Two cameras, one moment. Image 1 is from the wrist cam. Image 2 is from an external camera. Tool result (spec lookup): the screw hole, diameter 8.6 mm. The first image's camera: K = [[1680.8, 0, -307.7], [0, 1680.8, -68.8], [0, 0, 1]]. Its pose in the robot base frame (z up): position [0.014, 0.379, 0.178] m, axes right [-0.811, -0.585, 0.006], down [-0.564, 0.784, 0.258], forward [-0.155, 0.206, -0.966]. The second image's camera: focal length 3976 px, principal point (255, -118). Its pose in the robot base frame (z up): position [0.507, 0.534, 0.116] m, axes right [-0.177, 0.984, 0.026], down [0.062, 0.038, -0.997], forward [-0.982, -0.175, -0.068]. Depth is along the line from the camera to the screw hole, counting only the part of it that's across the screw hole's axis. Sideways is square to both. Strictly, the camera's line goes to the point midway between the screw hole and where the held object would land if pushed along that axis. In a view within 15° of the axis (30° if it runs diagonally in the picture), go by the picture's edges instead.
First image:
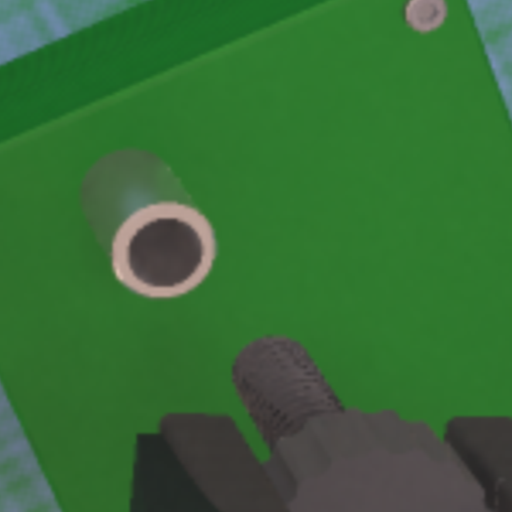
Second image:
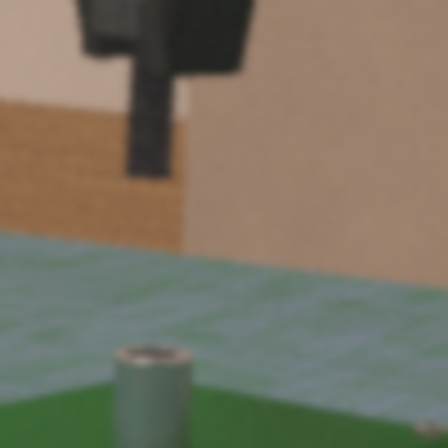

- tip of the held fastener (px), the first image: (270, 369)
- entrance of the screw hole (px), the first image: (165, 252)
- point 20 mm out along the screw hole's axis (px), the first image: (219, 339)
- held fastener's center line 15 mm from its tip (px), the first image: (324, 458)
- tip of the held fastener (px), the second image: (147, 176)
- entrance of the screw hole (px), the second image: (153, 353)
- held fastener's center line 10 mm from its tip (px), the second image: (151, 111)
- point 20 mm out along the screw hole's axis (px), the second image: (156, 222)
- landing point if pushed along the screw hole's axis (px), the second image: (143, 350)
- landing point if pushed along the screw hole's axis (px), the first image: (190, 249)
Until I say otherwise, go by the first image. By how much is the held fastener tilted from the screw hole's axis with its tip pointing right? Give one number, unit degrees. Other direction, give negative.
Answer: 1
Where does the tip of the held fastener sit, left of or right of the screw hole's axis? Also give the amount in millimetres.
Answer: 2.6 mm right
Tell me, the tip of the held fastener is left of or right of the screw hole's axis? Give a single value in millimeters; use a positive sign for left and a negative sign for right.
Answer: -2.6
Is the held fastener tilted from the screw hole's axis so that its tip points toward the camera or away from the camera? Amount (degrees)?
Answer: 1 deg toward
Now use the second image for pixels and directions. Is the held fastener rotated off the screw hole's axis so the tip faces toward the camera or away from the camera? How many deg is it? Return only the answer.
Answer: 0 deg
